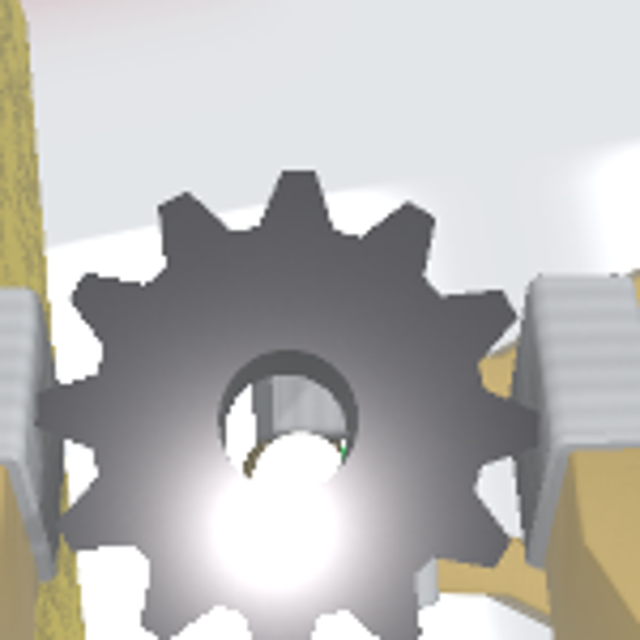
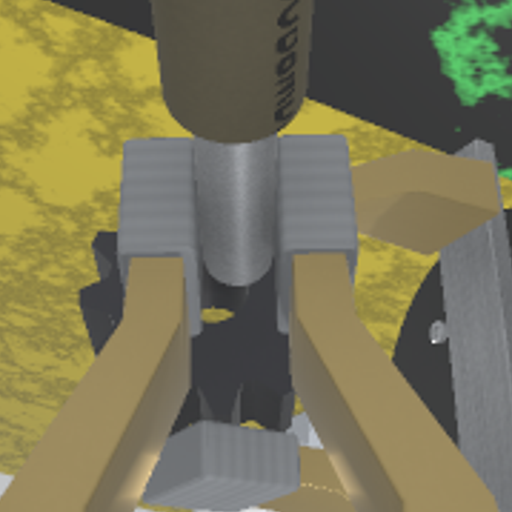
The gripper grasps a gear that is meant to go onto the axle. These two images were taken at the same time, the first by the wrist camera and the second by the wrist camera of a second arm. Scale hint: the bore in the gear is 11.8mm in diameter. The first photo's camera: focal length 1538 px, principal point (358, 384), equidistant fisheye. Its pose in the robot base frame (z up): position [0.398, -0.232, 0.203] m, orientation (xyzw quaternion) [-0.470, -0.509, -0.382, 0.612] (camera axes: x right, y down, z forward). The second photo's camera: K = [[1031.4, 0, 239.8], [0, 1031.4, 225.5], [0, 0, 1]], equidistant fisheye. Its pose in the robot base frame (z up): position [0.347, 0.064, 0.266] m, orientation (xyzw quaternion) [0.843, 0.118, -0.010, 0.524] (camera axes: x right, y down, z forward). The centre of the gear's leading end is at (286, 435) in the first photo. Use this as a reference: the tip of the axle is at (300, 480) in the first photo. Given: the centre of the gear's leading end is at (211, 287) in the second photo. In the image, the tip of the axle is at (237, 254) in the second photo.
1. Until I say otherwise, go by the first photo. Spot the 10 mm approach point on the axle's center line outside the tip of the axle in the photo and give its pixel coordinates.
(301, 479)
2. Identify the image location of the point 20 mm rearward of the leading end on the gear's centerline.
(288, 420)
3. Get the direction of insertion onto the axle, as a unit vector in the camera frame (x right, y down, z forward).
[-0.04, 0.08, 1.00]
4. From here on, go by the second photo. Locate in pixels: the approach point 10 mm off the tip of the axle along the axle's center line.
(238, 283)
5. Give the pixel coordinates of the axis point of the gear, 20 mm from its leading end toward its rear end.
(213, 336)
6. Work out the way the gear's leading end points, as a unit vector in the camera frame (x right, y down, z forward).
[0.01, -0.48, -0.88]
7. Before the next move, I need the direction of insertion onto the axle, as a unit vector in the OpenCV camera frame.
[-0.01, -0.47, -0.88]
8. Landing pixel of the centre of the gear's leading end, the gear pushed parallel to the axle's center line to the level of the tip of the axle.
(208, 246)
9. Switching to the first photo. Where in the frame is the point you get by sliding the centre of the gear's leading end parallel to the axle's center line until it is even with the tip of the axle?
(286, 440)
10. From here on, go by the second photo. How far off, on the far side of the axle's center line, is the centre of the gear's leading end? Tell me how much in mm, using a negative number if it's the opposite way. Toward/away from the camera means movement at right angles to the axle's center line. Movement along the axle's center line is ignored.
1.5
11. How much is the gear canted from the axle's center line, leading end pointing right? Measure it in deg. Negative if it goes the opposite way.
1
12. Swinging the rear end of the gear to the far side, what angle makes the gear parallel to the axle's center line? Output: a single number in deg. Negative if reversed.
1
